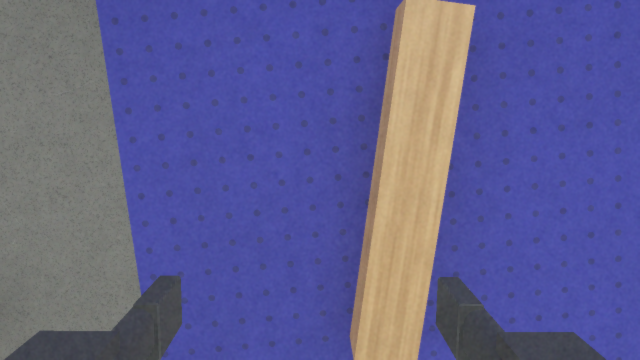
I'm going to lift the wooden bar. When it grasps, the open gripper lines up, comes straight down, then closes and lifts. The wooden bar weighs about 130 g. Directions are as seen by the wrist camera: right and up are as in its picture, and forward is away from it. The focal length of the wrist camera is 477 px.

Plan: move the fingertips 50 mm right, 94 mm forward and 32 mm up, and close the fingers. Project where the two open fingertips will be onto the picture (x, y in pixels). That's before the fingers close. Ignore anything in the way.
(329, 193) and (487, 194)

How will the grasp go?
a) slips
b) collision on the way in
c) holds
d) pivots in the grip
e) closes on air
e

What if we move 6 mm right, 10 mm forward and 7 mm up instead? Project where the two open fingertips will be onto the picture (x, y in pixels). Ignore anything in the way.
(206, 272) and (445, 273)

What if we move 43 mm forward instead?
(211, 274) and (411, 275)
